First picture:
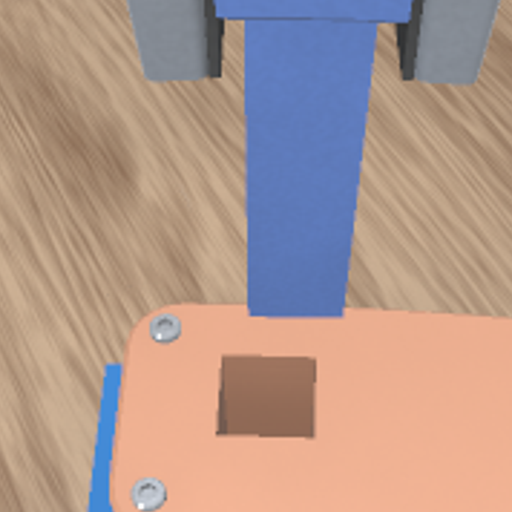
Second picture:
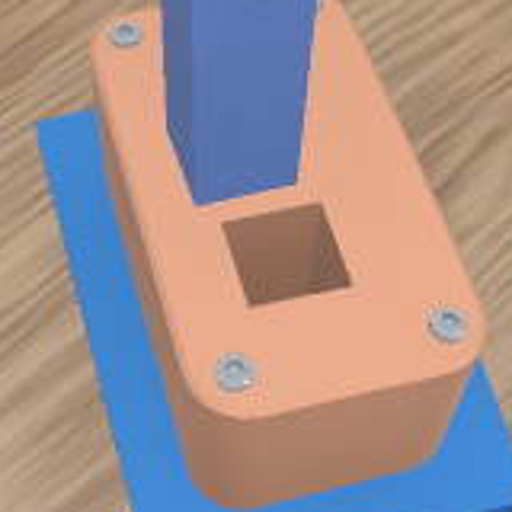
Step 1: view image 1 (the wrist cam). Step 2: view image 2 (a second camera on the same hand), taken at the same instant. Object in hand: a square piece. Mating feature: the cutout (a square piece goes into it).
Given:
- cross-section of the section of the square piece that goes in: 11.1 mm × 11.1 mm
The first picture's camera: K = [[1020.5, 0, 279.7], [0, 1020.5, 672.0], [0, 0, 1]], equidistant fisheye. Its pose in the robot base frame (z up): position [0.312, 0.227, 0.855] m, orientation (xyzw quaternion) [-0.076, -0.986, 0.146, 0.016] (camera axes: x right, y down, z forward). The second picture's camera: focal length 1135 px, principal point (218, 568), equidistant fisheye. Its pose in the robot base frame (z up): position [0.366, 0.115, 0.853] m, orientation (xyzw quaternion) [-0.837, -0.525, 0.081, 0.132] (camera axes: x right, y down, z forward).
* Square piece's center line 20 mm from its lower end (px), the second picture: (234, 29)
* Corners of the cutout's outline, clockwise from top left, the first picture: (221, 355), (316, 357), (314, 438), (216, 435)
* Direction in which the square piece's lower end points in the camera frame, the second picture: [-0.01, 0.32, 0.95]
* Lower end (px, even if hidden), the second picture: (230, 160)
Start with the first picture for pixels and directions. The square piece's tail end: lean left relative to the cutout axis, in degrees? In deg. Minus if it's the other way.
-1
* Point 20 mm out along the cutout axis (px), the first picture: (266, 303)
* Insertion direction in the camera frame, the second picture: [0.00, 0.31, 0.95]
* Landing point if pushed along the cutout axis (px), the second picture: (229, 242)
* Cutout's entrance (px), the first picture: (267, 395)
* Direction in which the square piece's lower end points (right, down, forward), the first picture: [-0.02, 0.28, 0.96]
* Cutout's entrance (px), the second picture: (286, 253)
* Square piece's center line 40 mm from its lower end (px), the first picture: (307, 23)
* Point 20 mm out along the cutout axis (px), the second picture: (296, 148)
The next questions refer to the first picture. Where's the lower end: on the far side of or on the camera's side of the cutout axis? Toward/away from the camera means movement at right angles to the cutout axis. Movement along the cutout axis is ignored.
Far side
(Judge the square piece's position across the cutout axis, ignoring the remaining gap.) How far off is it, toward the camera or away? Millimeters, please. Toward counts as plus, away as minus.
-6 mm
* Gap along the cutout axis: 16 mm
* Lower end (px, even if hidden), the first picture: (295, 284)
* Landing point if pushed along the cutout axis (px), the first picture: (292, 358)
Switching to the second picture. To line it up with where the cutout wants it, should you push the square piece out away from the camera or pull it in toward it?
Pull in
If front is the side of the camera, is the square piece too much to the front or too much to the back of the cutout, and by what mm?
Too much to the back, 1 mm.
